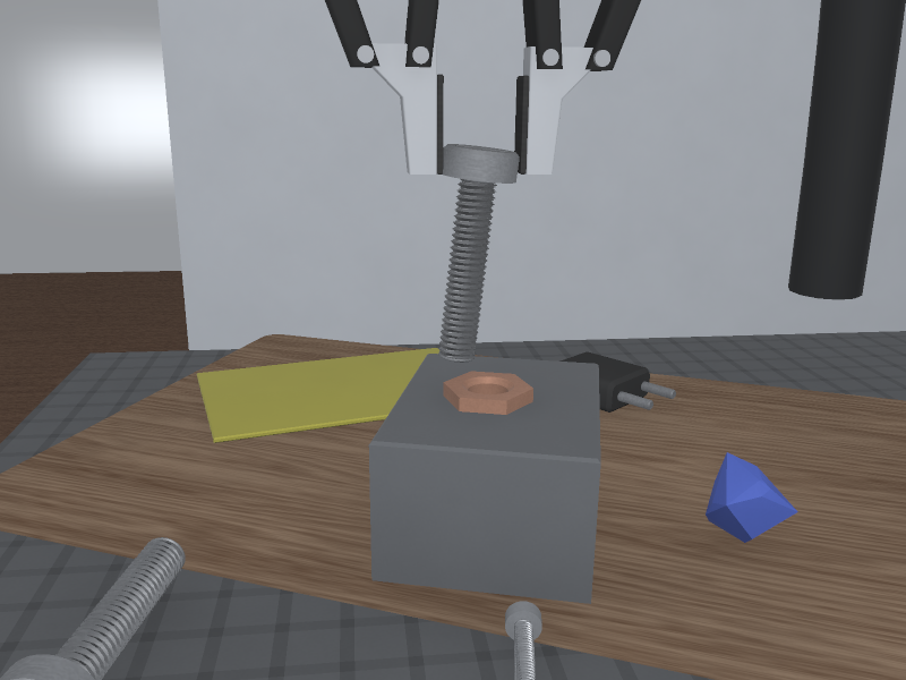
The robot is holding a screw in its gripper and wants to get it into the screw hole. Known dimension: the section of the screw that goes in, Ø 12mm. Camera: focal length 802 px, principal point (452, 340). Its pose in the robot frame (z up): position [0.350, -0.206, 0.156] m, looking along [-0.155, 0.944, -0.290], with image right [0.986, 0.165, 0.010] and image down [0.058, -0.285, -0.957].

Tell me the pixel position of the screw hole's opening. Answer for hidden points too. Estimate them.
(488, 385)
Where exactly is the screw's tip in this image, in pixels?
(456, 356)
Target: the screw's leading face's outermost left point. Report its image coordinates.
(438, 354)
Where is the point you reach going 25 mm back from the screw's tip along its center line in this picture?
(465, 280)
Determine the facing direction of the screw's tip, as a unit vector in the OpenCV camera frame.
[-0.11, 0.95, 0.29]
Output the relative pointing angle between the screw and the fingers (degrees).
6
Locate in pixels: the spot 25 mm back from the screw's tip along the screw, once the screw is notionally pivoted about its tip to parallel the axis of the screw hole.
(457, 279)
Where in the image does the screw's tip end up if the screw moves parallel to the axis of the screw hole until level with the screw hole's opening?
(456, 379)
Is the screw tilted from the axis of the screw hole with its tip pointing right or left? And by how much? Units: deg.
6° left
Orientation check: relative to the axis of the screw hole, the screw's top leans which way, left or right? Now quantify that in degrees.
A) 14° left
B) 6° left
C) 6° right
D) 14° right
C
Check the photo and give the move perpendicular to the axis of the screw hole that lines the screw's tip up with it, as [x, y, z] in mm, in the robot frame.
[10.8, -3.8, 0.0]
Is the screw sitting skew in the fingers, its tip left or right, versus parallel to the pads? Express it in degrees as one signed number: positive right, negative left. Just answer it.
-6
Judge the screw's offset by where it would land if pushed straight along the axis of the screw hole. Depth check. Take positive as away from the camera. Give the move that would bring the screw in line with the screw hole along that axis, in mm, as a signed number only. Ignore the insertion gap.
-5
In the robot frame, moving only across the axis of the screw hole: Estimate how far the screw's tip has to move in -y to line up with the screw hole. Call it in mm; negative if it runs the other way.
+4
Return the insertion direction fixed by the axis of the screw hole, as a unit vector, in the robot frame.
[0.00, 0.00, -1.00]
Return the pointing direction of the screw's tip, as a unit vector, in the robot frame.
[-0.10, -0.02, -0.99]
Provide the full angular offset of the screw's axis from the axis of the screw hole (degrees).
6
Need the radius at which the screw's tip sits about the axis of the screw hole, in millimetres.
11
